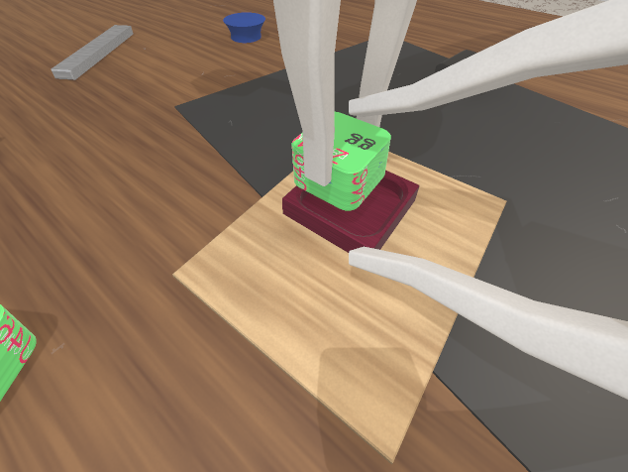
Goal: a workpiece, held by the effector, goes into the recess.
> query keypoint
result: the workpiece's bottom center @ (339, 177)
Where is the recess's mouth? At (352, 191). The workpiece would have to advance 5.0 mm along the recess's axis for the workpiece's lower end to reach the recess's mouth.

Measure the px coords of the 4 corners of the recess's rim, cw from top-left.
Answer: (292, 196), (339, 153), (410, 185), (369, 239)

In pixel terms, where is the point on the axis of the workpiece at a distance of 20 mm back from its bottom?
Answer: (341, 143)

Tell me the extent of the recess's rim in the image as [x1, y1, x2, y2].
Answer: [292, 153, 410, 239]

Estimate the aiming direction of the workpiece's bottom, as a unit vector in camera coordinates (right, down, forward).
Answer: [0.04, 0.75, 0.66]

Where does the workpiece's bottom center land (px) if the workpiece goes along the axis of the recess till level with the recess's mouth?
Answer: (338, 185)

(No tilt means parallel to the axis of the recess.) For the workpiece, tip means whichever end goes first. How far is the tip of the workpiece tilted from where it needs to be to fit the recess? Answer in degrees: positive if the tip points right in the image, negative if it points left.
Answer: +2.2°

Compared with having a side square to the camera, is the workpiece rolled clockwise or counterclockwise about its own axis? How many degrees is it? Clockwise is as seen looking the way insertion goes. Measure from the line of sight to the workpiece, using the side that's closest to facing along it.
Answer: Clockwise, 31.0°

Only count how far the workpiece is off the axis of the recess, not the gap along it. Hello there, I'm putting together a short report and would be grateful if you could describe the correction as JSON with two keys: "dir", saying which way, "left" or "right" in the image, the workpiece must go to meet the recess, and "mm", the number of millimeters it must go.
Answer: {"dir": "right", "mm": 7}

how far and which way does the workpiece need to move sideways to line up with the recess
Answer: 7 mm right

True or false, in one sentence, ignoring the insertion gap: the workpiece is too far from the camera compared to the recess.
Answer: True, it is too far from the camera.
